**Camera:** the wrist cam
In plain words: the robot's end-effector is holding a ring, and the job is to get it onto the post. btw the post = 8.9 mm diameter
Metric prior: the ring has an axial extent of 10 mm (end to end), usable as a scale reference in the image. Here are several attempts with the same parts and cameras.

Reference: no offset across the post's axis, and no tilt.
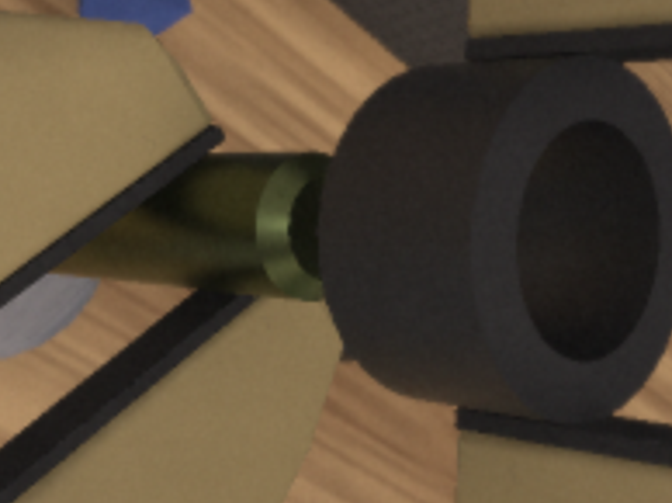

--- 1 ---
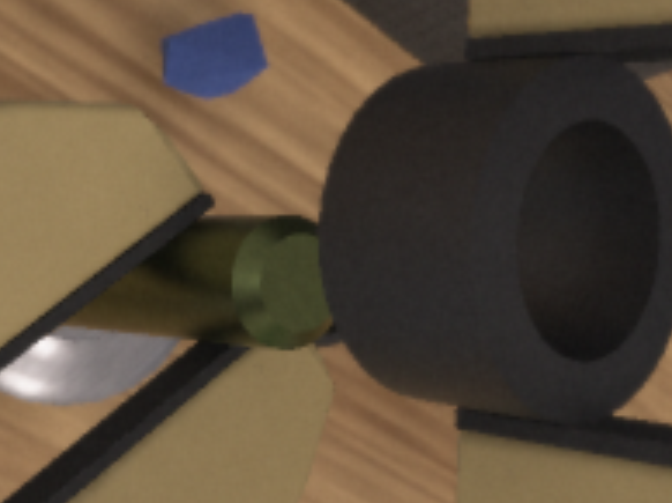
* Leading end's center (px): (441, 233)

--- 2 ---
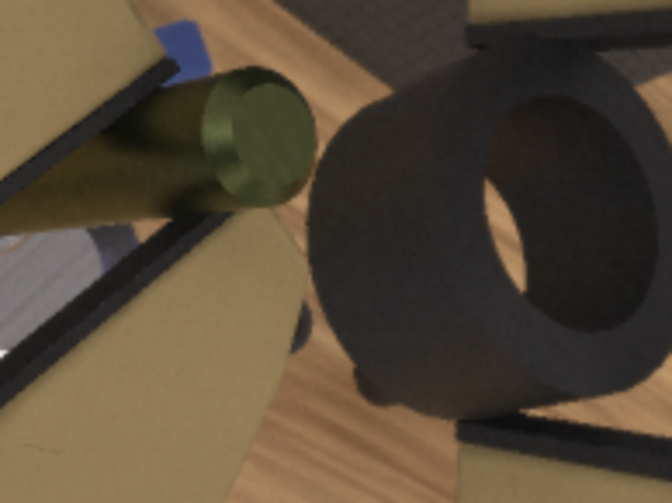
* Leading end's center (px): (444, 255)

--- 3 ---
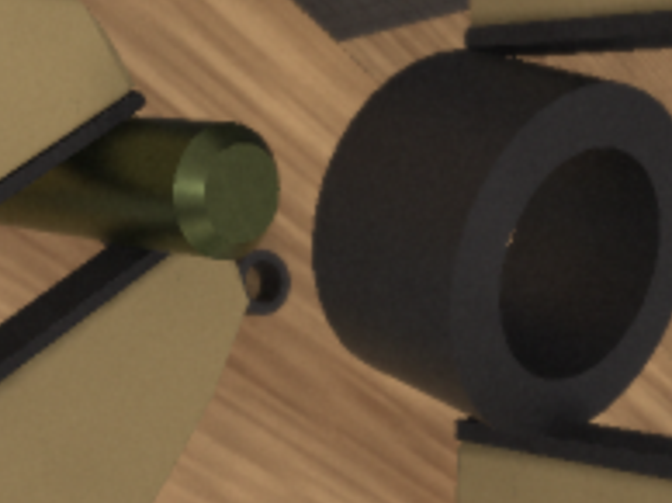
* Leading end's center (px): (443, 215)

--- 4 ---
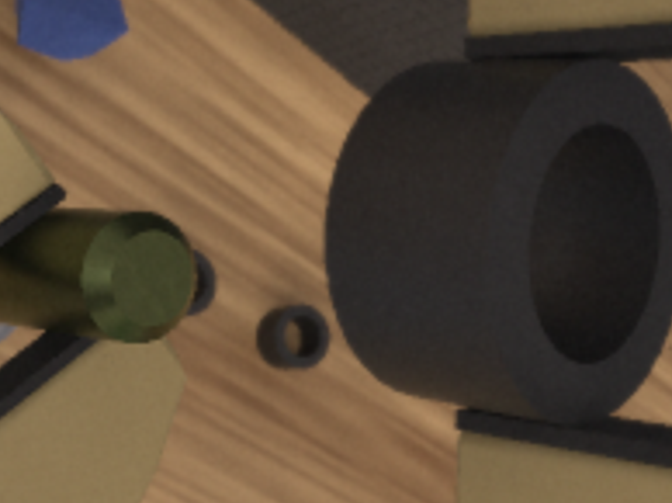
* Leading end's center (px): (440, 230)

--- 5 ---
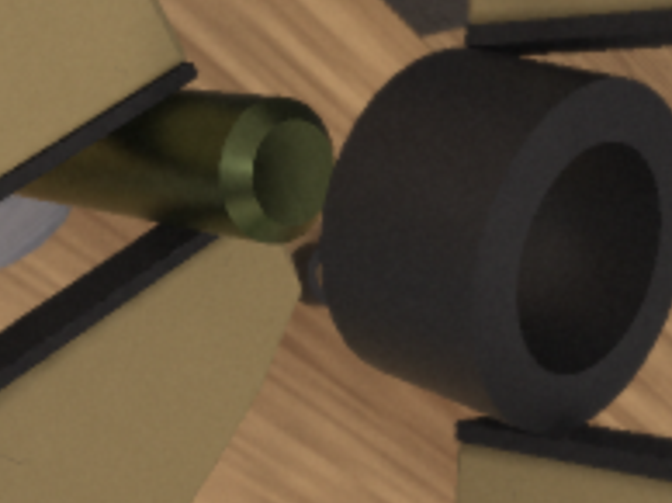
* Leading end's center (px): (441, 214)

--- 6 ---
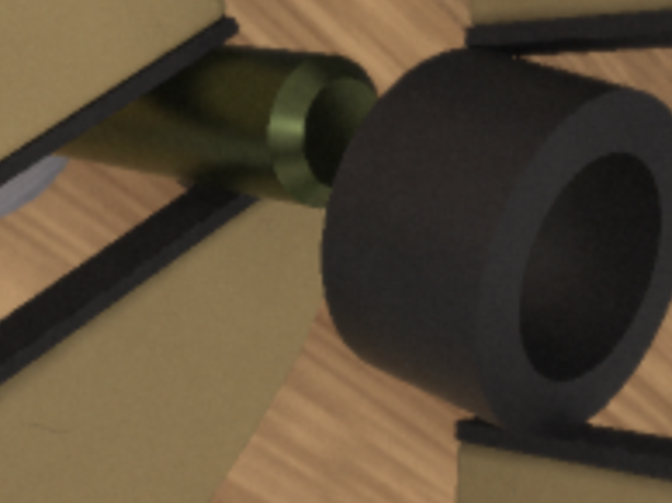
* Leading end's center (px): (441, 213)

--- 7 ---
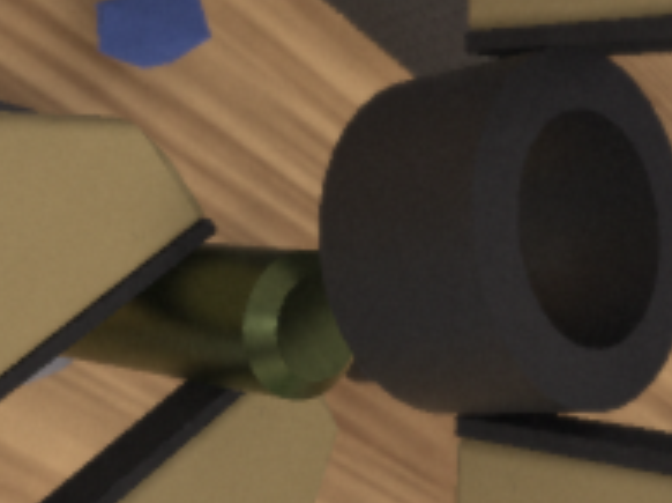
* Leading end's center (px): (441, 246)
